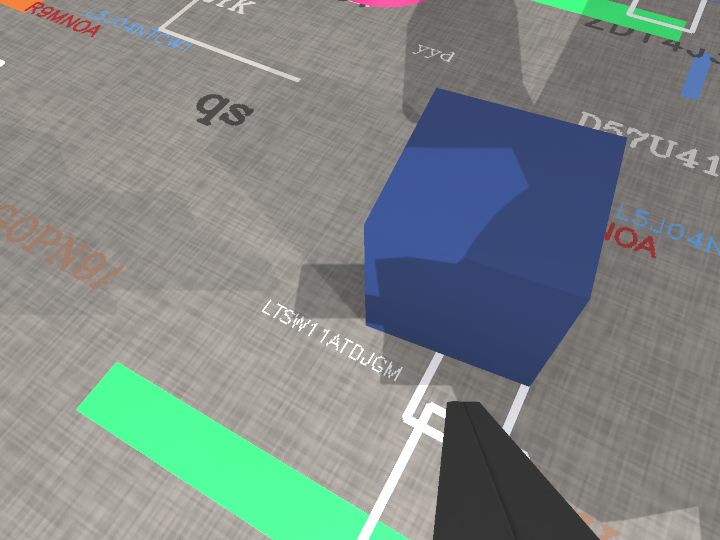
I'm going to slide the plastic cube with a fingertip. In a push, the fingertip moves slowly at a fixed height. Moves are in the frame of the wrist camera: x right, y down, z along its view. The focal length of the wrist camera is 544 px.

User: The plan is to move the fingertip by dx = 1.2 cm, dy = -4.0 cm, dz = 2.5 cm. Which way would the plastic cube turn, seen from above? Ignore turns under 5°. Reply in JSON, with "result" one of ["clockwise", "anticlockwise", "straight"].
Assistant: {"result": "straight"}

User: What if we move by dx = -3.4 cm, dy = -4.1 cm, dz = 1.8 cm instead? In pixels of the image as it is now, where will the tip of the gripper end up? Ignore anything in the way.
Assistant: (310, 227)

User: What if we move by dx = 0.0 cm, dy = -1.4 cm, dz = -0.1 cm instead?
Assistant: (461, 349)
